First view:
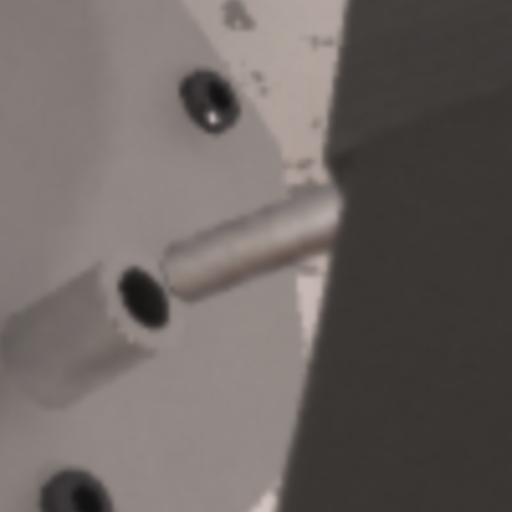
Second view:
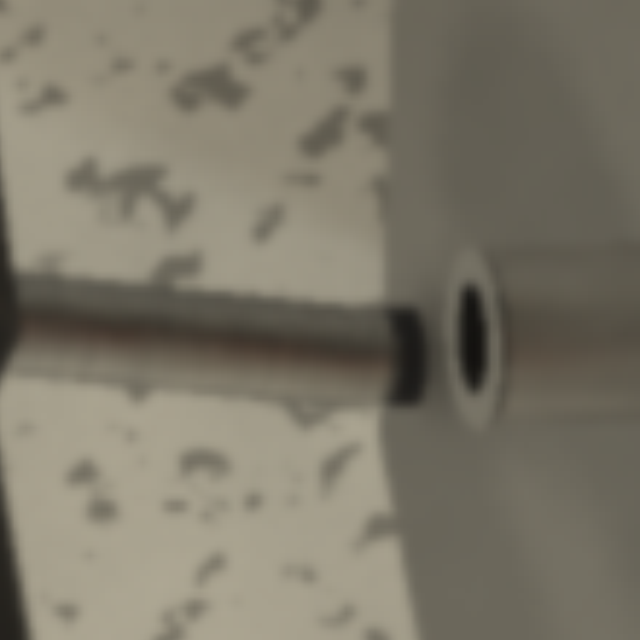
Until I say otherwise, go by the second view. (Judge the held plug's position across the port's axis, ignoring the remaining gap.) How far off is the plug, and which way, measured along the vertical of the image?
0.7 mm toward the bottom
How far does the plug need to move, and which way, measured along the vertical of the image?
0.7 mm toward the top
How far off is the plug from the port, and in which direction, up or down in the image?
0.7 mm down
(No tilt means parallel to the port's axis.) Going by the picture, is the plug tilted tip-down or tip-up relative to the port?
tip-down
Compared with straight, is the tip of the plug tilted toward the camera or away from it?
The tip is tilted 6° away from the camera.
